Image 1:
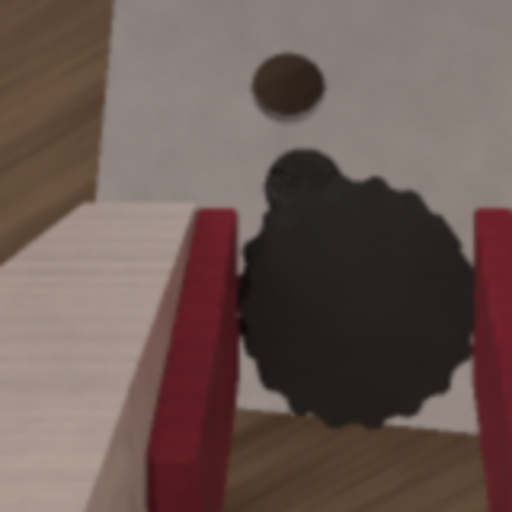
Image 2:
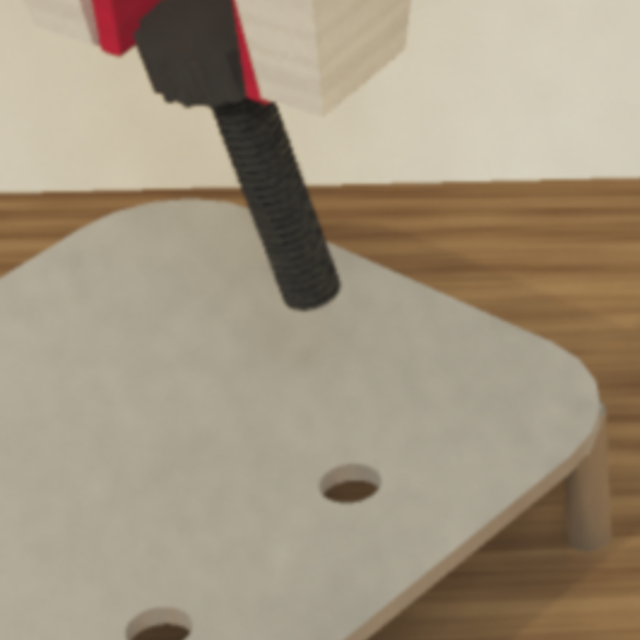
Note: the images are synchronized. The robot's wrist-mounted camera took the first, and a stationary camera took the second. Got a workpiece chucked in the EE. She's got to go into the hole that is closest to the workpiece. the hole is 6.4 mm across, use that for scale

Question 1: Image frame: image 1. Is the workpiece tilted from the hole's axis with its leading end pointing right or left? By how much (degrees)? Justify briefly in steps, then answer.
Leading end at (302, 185)
30 mm back along its center line: (355, 299)
If it were straight, that would be at (290, 365)
The difference has a component of 58.7 px right
At about 16.56 px/mm, that's 58.7 / 16.56 = 3.5 mm
Its rear end leans asin(3.5 / 30) = 7° that way, so its leading end points left
Answer: 7 deg left
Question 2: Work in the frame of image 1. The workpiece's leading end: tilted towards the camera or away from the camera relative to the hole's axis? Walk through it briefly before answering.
Leading end at (302, 185)
30 mm back along its center line: (355, 299)
If it were straight, that would be at (290, 365)
The difference has a component of 67.2 px towards the camera
At about 15.23 px/mm, that's 67.2 / 15.23 = 4.4 mm
Its rear end leans asin(4.4 / 30) = 8° that way, so its leading end points away from the camera
Answer: away
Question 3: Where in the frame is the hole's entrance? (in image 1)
(288, 88)
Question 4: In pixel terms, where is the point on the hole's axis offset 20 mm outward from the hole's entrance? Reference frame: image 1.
(280, 171)
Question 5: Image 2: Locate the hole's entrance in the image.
(350, 483)
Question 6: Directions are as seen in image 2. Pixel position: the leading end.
(312, 293)
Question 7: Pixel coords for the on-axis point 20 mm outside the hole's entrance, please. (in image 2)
(332, 324)
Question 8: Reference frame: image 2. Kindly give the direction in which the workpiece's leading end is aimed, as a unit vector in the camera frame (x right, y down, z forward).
[0.16, 0.78, 0.61]
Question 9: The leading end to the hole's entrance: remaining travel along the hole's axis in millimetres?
23.3 mm
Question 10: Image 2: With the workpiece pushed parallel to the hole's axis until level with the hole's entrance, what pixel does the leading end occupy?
(334, 479)
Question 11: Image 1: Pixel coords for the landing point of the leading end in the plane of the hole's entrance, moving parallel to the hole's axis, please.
(309, 86)
